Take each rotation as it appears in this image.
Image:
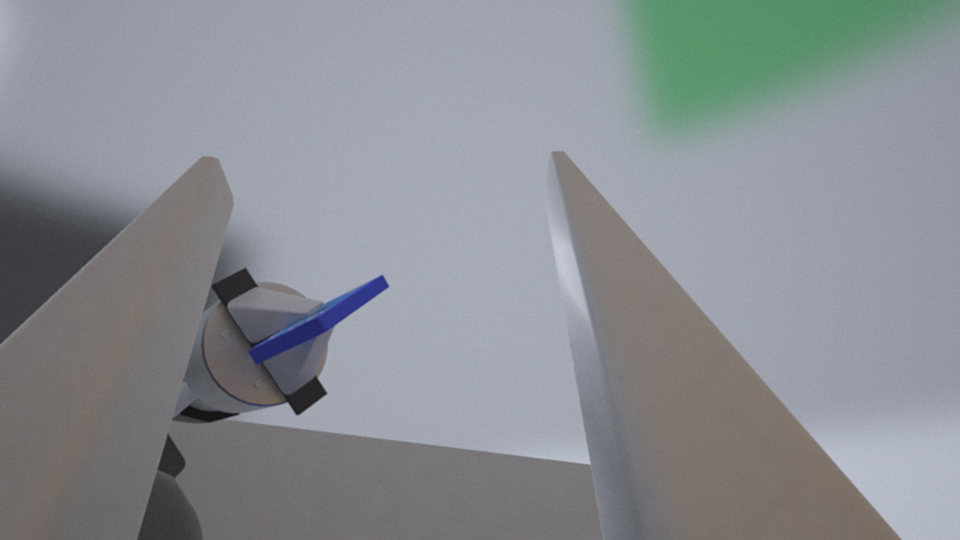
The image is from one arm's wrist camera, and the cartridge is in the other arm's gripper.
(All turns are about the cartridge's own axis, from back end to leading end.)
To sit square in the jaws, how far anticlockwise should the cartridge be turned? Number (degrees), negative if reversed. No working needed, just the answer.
1
